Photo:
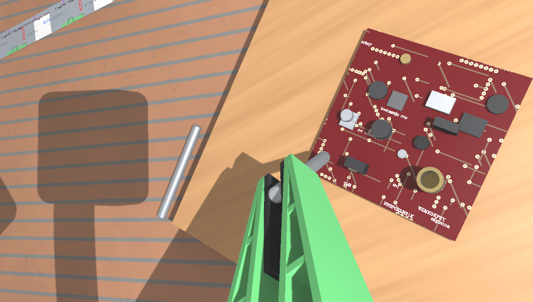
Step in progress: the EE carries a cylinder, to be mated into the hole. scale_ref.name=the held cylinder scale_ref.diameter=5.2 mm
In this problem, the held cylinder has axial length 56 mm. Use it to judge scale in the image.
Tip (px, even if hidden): (324, 156)
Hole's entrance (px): (429, 179)
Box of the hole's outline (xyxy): [420, 170, 439, 188]
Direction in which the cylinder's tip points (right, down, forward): [0.38, -0.20, 0.90]
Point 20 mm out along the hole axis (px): (425, 175)
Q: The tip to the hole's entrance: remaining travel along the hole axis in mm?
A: Unclear from nearly end-on: about 0 to 18 mm. A look from the side would help.
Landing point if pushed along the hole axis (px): (324, 157)
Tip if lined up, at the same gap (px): (429, 179)
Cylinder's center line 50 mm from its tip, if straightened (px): (278, 139)
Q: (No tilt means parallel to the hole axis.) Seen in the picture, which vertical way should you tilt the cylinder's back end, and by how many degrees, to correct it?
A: Up, 19°
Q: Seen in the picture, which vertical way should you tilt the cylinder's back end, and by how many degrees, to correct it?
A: Up, 19°
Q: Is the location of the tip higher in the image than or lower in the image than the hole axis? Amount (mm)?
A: Higher, 10.6 mm
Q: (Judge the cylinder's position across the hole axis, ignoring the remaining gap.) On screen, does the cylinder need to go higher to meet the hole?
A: No
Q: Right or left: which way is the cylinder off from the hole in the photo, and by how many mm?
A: Left, 41.0 mm
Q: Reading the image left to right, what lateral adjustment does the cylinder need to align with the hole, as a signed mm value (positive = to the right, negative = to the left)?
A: +41.0 mm
